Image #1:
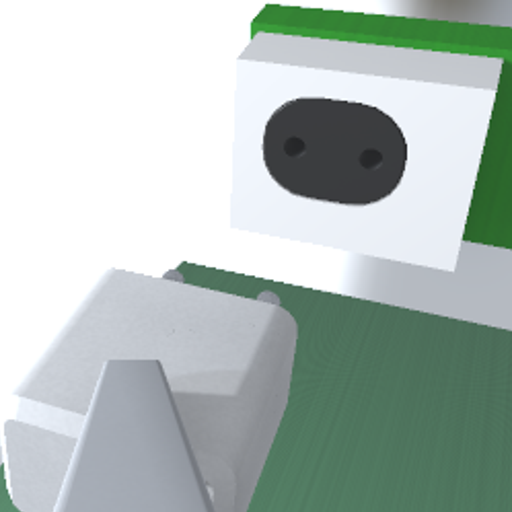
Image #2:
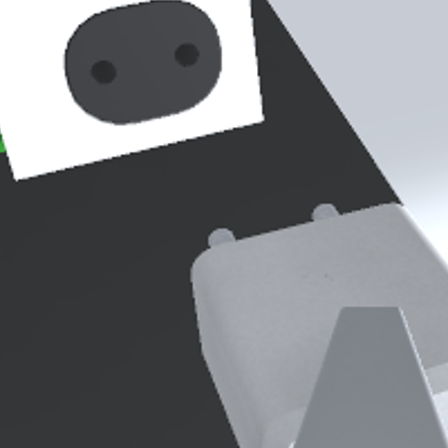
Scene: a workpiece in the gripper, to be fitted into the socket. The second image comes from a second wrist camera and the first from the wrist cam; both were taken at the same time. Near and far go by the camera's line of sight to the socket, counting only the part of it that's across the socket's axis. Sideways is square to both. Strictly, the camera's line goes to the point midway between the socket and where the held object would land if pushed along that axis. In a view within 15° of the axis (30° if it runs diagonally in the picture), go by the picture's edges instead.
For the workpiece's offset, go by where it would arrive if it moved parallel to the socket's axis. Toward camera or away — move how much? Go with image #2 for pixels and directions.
5.8 mm toward the camera.
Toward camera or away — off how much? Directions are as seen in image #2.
5.8 mm away from the camera.
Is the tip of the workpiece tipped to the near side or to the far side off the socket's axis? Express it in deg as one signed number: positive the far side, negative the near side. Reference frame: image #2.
-2
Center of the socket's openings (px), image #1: [332, 153]
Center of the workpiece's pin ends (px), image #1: [221, 288]
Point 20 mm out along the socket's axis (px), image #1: [313, 192]
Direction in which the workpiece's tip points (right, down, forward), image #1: [0.39, -0.54, 0.75]
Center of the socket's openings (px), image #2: [145, 63]
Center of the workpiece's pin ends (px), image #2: [272, 224]
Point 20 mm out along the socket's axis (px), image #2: [166, 100]
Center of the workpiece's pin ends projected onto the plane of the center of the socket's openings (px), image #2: [177, 72]
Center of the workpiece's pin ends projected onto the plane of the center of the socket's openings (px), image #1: [306, 135]
